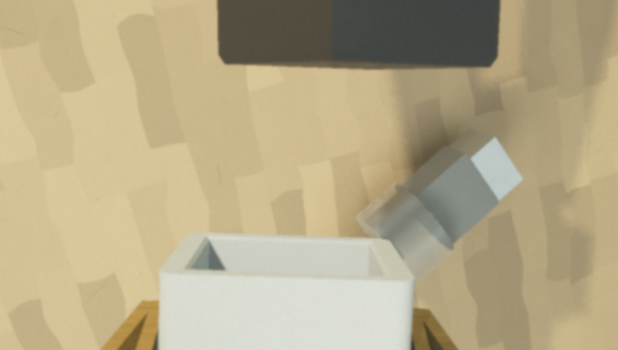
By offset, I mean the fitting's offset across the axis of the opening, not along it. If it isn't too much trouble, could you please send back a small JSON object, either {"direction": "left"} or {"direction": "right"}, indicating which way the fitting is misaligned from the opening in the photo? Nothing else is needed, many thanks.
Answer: {"direction": "right"}

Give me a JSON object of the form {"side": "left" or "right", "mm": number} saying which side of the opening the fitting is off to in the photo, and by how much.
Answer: {"side": "right", "mm": 7.3}

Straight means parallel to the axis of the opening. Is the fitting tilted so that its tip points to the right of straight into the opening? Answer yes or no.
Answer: yes

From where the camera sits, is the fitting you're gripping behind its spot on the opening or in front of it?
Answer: In front
